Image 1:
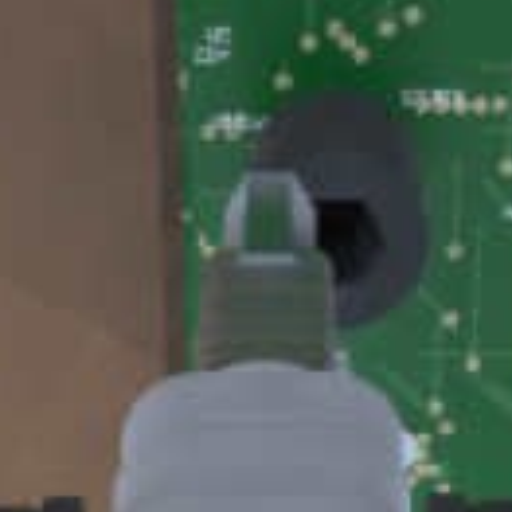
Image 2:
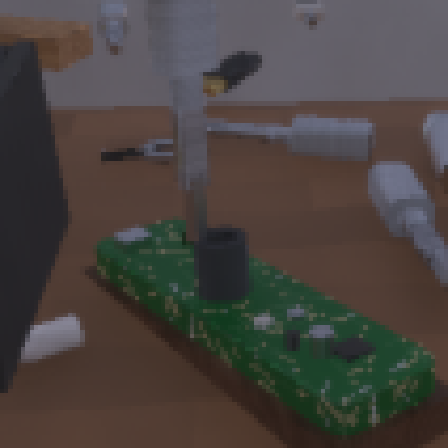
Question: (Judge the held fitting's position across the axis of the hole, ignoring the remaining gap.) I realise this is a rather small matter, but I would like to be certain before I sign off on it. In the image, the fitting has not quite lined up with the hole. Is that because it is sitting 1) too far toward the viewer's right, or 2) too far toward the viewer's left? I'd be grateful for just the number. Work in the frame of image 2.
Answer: 2
